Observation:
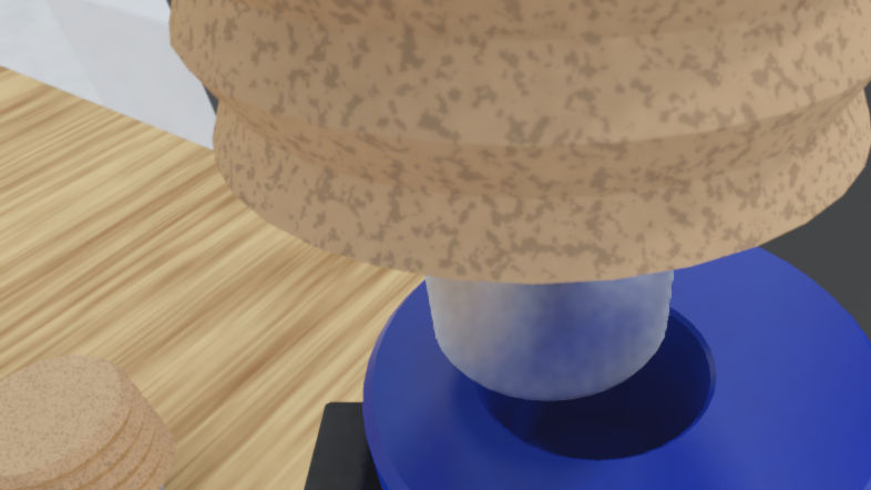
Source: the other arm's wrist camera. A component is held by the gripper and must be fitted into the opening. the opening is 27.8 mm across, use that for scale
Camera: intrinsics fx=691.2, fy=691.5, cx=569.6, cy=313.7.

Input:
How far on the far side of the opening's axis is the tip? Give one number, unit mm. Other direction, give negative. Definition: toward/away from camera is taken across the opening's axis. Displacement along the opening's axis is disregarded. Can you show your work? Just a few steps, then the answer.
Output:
Tip at x=550, y=318, opening at x=594, y=362
Gap along the axis ≈ 5.6 mm
Pushed straight in, it lands at x=551, y=353
Its miss has a component of 9.2 px further from the camera
Scale that way ≈ 5.83 px/mm
Offset = 9.2 / 5.83 = 1.6 mm
So: 1.6
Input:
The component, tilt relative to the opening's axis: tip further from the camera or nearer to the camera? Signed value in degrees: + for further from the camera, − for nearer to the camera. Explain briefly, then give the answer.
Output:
If it were straight, the component would be seen about 48° from end-on
It's seen about 48° from end-on
Its tail end leans 48 - 48 = 0°
So: 0
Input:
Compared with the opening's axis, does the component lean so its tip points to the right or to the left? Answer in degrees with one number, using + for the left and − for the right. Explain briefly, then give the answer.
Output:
Tip at x=550, y=318
30 mm back along its center line: x=544, y=63
If it were straight, that would be at x=544, y=63
The difference has a component of 0.0 px to the left
At about 11.35 px/mm, that's 0.0 / 11.35 = 0.0 mm
Its tail end leans asin(0.0 / 30) = 0° that way
So: 0
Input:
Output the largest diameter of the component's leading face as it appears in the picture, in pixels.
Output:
220 px
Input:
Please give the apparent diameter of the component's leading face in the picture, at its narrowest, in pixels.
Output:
146 px
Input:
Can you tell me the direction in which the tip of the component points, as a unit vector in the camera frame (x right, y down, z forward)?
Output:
[0.00, 0.75, 0.66]
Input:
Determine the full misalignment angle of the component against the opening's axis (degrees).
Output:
0°
